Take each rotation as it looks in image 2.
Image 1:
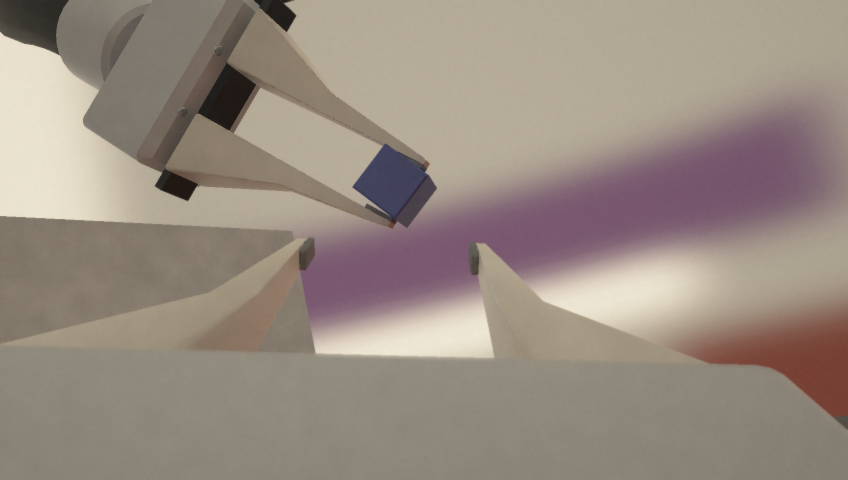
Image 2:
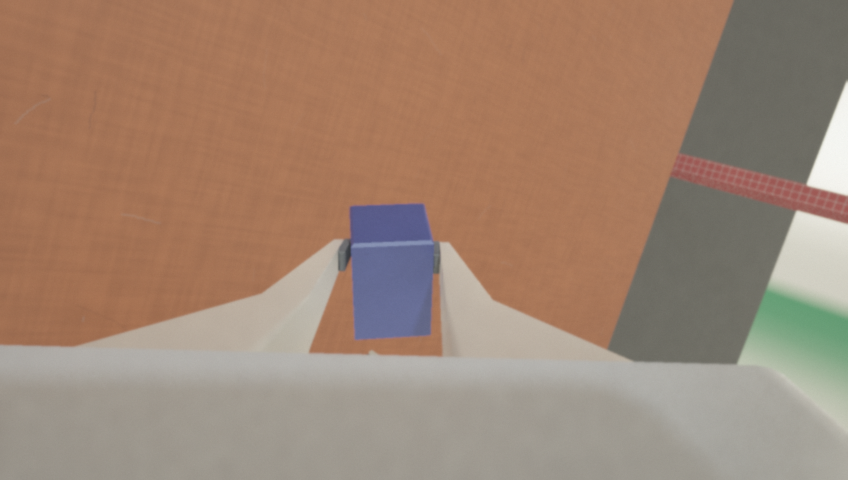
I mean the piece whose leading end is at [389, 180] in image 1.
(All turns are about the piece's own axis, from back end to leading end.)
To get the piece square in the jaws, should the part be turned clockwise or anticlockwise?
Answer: Clockwise
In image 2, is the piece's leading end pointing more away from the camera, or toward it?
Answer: Away
